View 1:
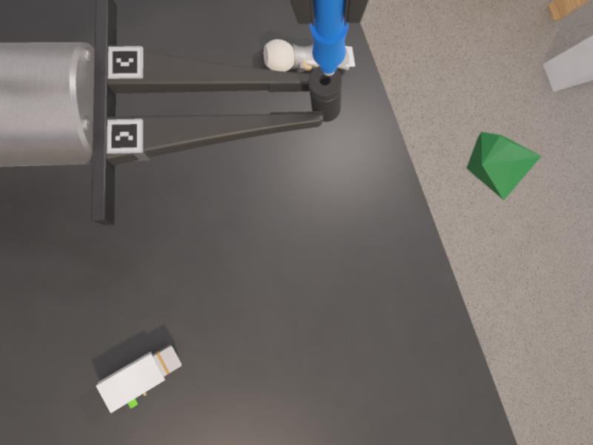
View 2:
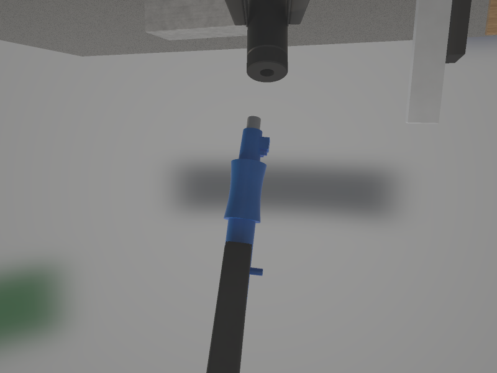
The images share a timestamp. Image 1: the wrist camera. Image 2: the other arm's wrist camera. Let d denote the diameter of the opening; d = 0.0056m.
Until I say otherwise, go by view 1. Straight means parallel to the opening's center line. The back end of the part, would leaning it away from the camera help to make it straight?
Yes

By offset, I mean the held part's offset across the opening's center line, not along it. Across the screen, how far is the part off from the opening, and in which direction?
1.9 mm to the right

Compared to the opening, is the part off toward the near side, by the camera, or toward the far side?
Toward the near side, 4.7 mm.

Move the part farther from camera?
Yes

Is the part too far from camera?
No
